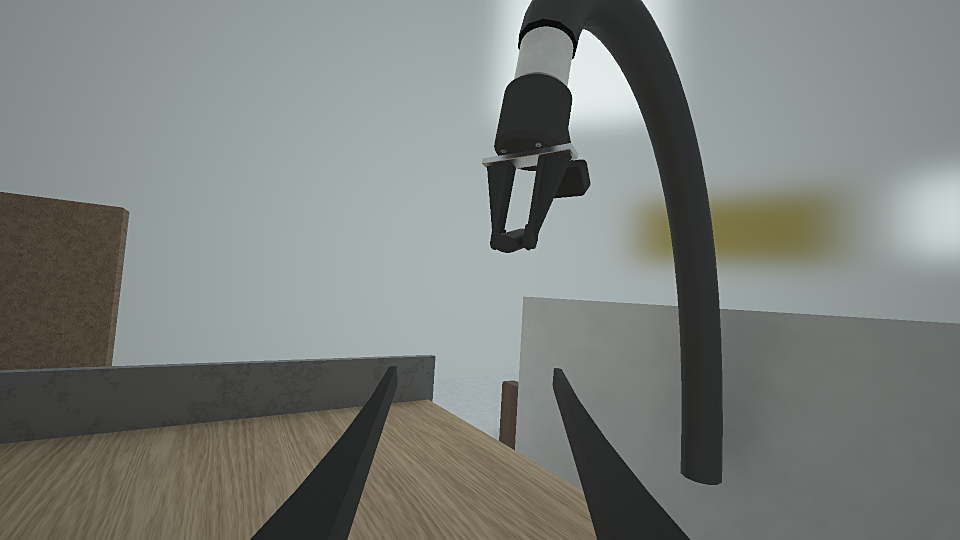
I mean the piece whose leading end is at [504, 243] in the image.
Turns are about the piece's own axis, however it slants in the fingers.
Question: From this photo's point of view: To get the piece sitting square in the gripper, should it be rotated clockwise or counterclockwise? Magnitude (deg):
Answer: 13° counterclockwise
